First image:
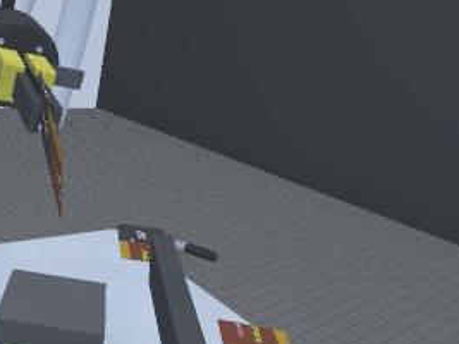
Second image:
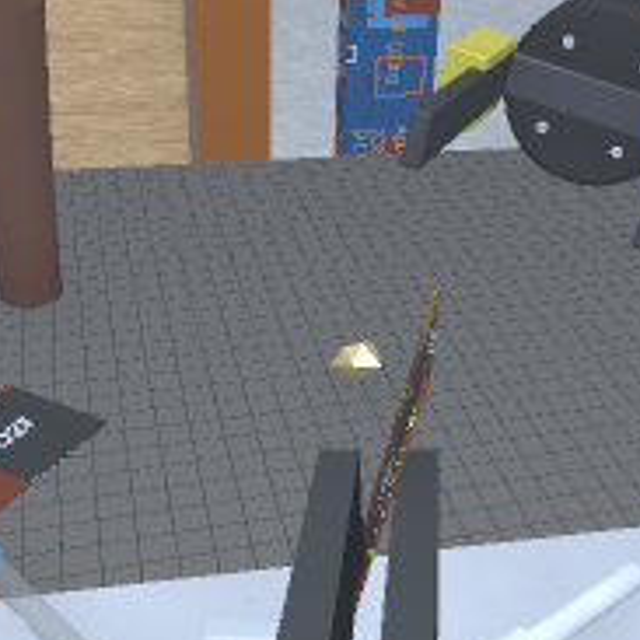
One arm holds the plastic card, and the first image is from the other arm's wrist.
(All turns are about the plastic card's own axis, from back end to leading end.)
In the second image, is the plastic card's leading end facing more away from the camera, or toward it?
away
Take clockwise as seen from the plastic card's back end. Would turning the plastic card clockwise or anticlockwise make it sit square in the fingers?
anticlockwise
